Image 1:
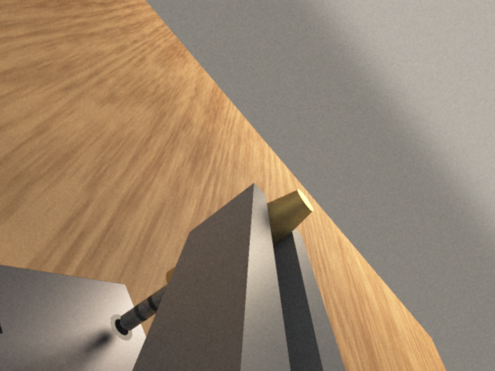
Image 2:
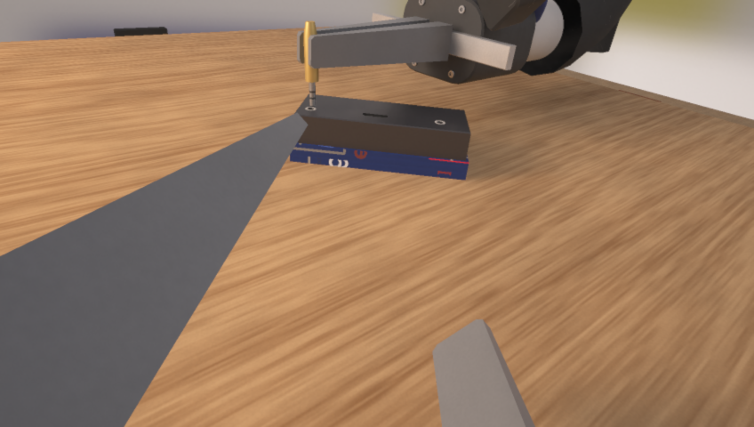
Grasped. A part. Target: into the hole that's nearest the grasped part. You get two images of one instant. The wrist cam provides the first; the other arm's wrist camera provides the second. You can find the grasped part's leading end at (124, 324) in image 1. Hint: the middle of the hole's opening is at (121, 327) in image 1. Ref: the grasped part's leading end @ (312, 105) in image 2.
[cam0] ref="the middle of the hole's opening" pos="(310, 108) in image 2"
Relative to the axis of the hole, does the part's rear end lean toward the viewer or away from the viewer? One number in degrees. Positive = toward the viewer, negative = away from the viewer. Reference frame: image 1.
-1.9
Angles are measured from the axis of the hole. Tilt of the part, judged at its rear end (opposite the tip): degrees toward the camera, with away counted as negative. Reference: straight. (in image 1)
-1.9°
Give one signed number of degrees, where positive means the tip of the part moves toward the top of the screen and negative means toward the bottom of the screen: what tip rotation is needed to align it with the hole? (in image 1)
-1.9
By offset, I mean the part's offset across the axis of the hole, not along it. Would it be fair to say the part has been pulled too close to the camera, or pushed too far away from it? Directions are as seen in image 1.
pulled
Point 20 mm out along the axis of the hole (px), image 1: (195, 272)
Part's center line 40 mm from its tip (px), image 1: (286, 212)
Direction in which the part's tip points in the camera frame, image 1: [-0.79, 0.57, 0.22]
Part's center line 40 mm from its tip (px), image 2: (310, 30)
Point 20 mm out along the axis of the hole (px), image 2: (310, 72)
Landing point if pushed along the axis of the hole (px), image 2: (312, 108)
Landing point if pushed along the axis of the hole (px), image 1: (118, 328)
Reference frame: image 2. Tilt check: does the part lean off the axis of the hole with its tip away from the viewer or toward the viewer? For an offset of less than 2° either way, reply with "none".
none
